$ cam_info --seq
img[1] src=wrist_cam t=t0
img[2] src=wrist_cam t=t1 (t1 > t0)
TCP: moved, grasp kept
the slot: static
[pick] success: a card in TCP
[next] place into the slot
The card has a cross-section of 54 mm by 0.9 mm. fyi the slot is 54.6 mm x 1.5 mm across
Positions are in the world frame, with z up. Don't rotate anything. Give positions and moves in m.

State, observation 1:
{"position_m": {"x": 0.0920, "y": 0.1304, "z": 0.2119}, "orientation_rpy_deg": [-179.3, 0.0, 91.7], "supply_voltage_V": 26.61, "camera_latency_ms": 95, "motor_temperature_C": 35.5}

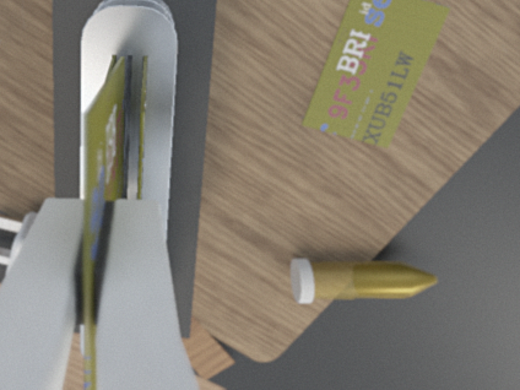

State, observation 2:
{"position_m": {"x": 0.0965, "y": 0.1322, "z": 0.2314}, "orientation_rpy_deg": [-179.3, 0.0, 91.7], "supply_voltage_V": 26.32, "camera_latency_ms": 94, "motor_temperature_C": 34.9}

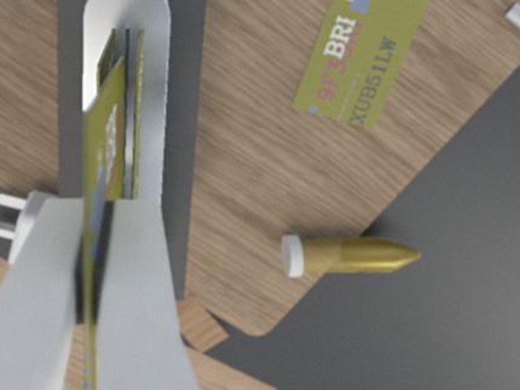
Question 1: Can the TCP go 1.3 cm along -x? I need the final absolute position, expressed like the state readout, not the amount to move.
{"x": 0.0835, "y": 0.1322, "z": 0.2314}
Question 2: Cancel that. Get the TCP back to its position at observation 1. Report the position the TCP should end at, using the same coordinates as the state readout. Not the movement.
{"x": 0.0920, "y": 0.1304, "z": 0.2119}
